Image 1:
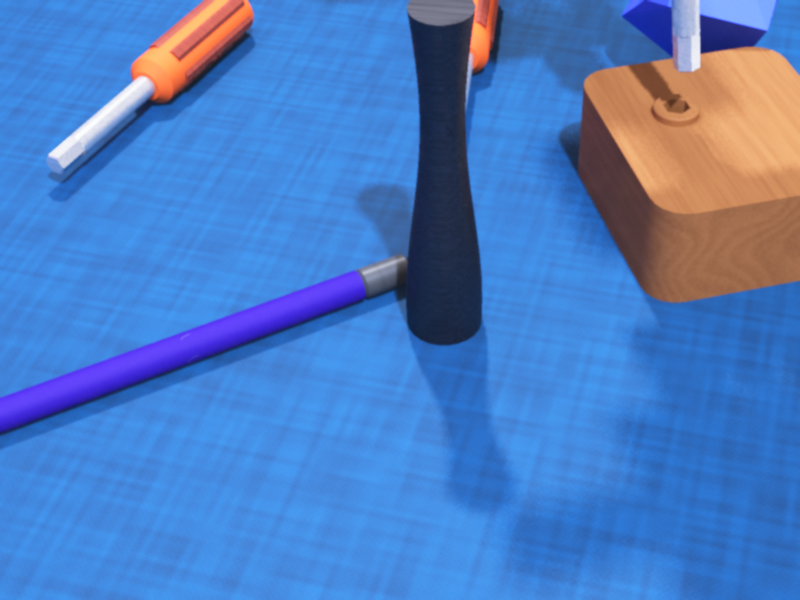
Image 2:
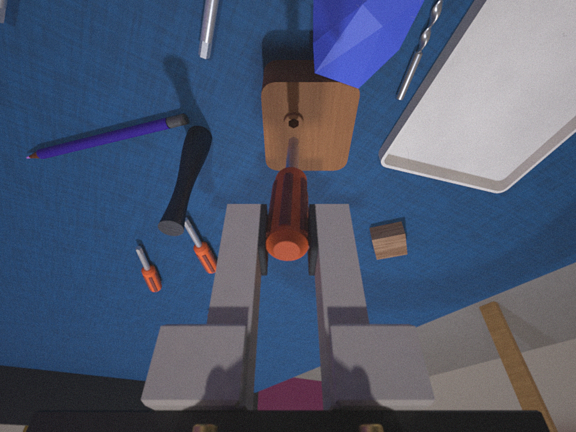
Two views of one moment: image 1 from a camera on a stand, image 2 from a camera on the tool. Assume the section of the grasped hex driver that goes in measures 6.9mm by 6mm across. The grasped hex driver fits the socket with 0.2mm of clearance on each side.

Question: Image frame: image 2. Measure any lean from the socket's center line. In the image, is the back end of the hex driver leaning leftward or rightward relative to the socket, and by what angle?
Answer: Leftward, 2°
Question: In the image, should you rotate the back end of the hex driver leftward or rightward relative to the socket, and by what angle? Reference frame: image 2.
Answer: Rightward, 2°
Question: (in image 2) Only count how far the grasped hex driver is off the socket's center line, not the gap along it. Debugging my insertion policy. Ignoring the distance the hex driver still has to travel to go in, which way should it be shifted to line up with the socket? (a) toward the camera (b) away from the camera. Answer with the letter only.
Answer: a
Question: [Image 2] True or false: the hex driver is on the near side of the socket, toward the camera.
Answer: False
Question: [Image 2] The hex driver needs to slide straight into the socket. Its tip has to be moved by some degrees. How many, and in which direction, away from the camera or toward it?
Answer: 13 degrees, toward the camera.
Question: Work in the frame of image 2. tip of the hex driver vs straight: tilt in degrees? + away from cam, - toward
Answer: +13°
